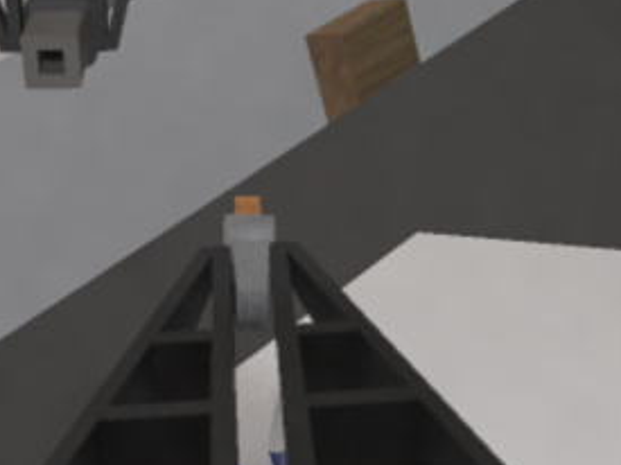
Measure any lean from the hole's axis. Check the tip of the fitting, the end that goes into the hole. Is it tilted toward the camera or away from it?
Away from it
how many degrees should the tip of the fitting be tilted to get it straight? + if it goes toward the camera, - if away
+9°
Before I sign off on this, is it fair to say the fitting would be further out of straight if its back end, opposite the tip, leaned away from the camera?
No
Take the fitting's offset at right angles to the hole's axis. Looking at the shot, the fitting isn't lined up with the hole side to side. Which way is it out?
Right
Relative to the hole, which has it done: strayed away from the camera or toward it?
away
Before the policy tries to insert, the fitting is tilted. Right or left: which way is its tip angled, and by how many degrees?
Right, 2 degrees
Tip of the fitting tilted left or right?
Right
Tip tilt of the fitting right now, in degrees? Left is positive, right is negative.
-2°
